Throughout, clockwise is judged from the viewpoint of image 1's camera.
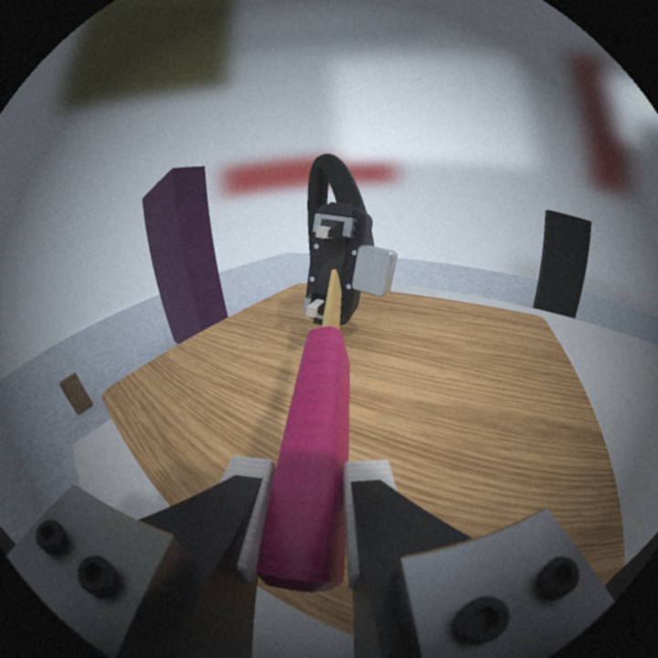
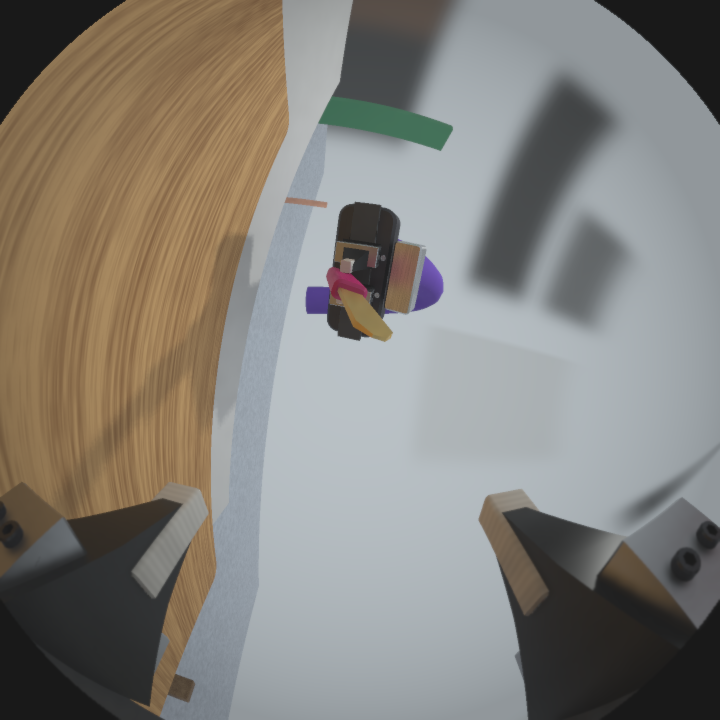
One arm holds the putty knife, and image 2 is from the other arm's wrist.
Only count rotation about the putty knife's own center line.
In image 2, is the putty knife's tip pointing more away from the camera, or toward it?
Toward
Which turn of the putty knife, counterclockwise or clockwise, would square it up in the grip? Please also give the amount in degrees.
Clockwise, 13.8°
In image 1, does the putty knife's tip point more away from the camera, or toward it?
Away
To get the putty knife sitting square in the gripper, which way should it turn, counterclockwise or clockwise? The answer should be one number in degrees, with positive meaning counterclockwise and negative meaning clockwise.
-13.8
